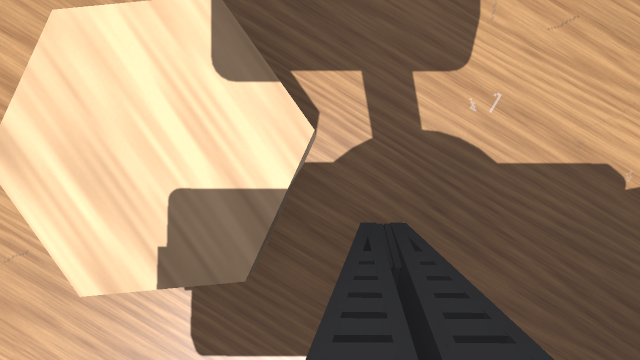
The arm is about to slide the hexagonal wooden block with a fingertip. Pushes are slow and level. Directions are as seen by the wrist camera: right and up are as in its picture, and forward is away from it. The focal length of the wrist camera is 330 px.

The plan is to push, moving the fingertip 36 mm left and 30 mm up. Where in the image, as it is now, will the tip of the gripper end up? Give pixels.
[256, 138]

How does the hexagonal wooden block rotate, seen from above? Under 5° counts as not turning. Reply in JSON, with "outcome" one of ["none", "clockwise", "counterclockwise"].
{"outcome": "counterclockwise"}

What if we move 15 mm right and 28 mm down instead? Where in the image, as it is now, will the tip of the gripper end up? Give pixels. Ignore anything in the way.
[433, 335]
